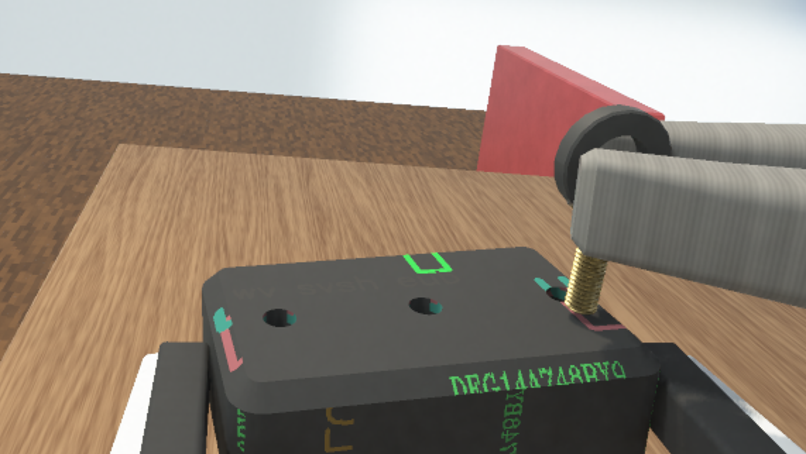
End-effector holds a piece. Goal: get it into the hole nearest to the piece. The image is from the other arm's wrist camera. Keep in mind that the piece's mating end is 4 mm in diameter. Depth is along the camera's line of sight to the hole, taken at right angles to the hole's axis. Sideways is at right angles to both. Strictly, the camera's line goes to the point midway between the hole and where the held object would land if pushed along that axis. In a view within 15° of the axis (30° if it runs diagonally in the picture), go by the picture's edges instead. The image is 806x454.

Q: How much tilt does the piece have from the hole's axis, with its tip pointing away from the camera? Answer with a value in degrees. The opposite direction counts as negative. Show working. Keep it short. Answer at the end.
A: Tip at x=580, y=307
20 mm back along its center line: x=612, y=165
If it were straight, that would be at x=600, y=164
The difference has a component of 0.0 px towards the camera
At about 2.52 px/mm, that's 0.0 / 2.52 = 0.0 mm
Its tail end leans asin(0.0 / 20) = 0° that way
So: 0
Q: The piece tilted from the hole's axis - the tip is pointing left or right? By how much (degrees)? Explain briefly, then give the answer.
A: Tip at x=580, y=307
20 mm back along its center line: x=612, y=165
If it were straight, that would be at x=600, y=164
The difference has a component of 11.5 px right
At about 9.01 px/mm, that's 11.5 / 9.01 = 1.3 mm
Its tail end leans asin(1.3 / 20) = 4° that way, so its tip points left
So: left, 4°
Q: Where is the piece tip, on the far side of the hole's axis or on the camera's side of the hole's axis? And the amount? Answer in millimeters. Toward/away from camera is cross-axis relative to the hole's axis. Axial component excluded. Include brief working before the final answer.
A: Tip at x=580, y=307, hole at x=563, y=294
Gap along the axis ≈ 1.5 mm
Pushed straight in, it lands at x=578, y=317
Its miss has a component of 18.7 px towards the camera
Scale that way ≈ 3.49 px/mm
Offset = 18.7 / 3.49 = 5.4 mm
So: camera's side, 5.4 mm
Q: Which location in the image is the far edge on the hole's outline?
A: x=564, y=287
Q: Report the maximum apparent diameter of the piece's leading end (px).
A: 34 px
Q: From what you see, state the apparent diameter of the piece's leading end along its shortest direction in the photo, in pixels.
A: 14 px
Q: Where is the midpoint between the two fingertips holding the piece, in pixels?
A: x=573, y=181
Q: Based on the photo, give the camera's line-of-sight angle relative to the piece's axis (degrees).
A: 62°
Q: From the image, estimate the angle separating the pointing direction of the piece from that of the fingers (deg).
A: 86°
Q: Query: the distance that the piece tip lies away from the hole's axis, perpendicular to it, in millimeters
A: 5.8 mm
